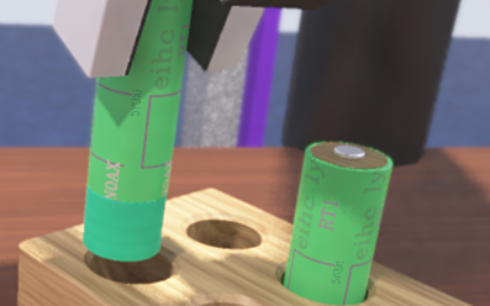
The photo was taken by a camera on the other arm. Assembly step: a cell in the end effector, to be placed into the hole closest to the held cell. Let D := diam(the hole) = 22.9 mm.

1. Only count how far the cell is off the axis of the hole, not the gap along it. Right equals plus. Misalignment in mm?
-3.4 mm
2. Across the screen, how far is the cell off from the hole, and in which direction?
3.4 mm to the left
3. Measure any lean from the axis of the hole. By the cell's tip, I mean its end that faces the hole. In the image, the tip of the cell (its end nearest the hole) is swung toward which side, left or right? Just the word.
left
